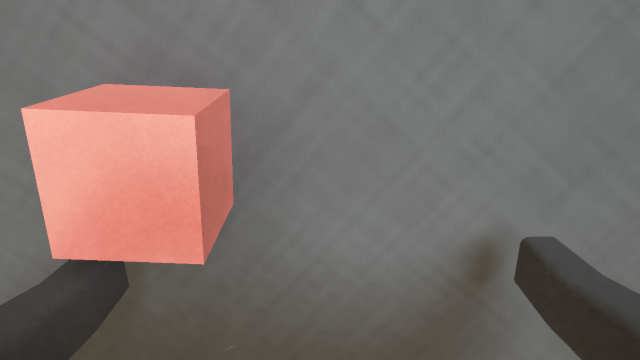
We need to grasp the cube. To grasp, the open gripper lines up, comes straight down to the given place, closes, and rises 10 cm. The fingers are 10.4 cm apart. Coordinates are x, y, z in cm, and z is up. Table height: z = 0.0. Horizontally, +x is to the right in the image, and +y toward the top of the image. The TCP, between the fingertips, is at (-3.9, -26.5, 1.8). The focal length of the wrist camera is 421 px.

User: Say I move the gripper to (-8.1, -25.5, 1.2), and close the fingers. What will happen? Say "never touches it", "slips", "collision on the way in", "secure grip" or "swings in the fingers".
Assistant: secure grip

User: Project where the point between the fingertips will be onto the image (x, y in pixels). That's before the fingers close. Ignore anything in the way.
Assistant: (164, 220)
